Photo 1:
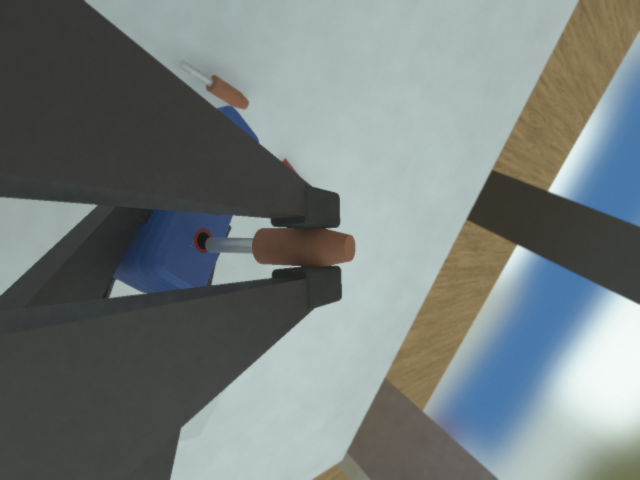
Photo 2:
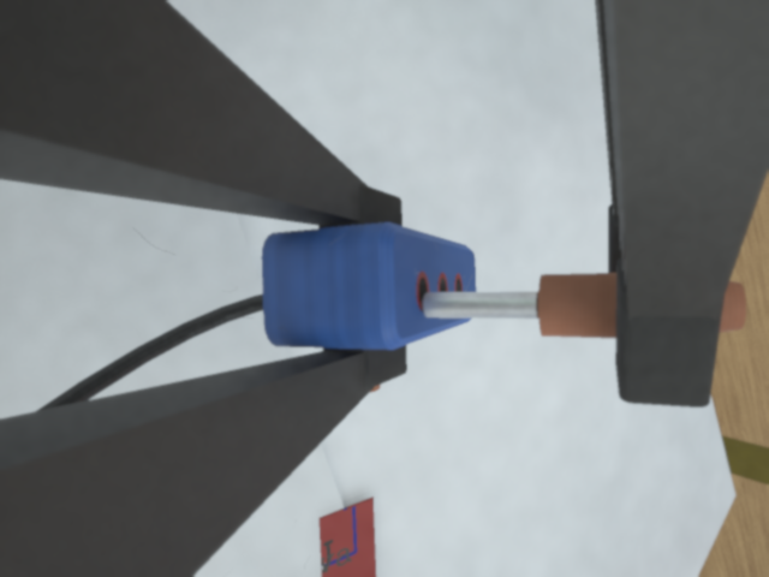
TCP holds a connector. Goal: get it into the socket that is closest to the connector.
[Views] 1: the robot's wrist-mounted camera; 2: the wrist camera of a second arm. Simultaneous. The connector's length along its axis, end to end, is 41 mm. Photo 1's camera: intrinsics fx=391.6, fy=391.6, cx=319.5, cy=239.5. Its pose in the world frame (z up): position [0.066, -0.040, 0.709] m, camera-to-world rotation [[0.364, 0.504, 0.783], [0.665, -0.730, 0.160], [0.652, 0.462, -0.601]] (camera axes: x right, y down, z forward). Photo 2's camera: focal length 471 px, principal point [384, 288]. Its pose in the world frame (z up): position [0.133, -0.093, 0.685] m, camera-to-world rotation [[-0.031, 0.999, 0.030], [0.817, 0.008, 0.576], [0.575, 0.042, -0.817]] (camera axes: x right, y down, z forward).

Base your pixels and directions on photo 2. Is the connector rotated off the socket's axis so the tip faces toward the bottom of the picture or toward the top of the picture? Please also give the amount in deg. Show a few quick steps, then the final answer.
Tip at [424, 304]
30 mm back along its center line: [636, 305]
If it were straight, that would be at [635, 301]
The difference has a component of 3.7 px toward the bottom of the picture
At about 7.46 px/mm, that's 3.7 / 7.46 = 0.5 mm
Its tail end leans asin(0.5 / 30) = 1° that way, so its tip points toward the top of the picture
So: 1 degree up

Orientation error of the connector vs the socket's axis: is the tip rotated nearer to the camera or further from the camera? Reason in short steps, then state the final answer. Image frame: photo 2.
Tip at [424, 304]
30 mm back along its center line: [636, 305]
If it were straight, that would be at [635, 301]
The difference has a component of 0.8 px nearer to the camera
At about 0.77 px/mm, that's 0.8 / 0.77 = 1.0 mm
Its tail end leans asin(1.0 / 30) = 2° that way, so its tip points further from the camera
So: Further

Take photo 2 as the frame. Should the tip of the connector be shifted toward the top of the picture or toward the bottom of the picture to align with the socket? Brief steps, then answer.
Tip at [424, 304], socket at [422, 291]
Gap along the axis ≈ 0.2 mm
Pushed straight in, it lands at [423, 304]
Its miss has a component of 13.2 px toward the bottom of the picture
Scale that way ≈ 6.24 px/mm
Offset = 13.2 / 6.24 = 2.1 mm
So: Up
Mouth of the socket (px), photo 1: [203, 240]
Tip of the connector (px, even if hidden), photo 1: [209, 244]
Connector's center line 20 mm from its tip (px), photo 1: [270, 246]
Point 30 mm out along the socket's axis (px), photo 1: [301, 237]
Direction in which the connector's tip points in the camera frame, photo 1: [-0.88, -0.01, 0.48]
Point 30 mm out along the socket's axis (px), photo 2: [633, 286]
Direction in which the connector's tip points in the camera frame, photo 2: [-0.91, 0.01, 0.42]
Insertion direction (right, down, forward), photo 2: [-0.92, 0.03, 0.39]
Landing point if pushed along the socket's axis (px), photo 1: [208, 244]

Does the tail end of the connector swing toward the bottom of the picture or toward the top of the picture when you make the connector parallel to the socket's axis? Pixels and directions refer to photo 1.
Up

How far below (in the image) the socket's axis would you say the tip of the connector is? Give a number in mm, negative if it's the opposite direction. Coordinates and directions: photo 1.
1.2

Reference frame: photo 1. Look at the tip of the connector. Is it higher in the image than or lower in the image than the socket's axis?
Lower

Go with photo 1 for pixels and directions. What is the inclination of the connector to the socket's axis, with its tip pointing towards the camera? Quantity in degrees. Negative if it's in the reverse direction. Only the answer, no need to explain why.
0
